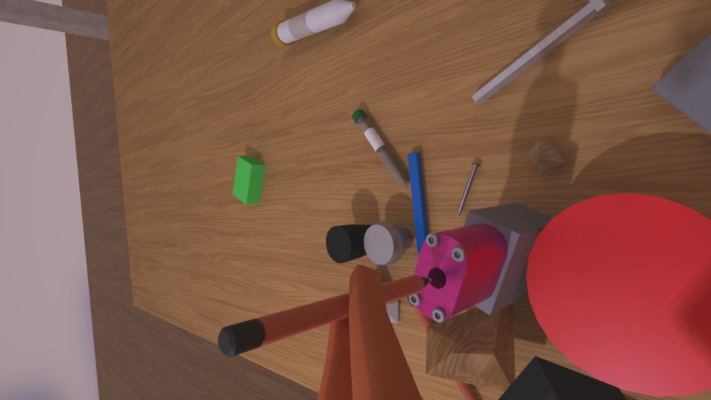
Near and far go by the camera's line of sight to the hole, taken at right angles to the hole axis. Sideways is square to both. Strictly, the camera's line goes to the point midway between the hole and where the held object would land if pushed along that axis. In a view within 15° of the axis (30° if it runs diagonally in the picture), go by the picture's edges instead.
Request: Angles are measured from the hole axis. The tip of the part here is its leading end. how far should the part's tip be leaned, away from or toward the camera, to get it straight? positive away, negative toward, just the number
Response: -6°

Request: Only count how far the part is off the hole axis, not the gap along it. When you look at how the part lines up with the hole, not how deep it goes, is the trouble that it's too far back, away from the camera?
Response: Yes
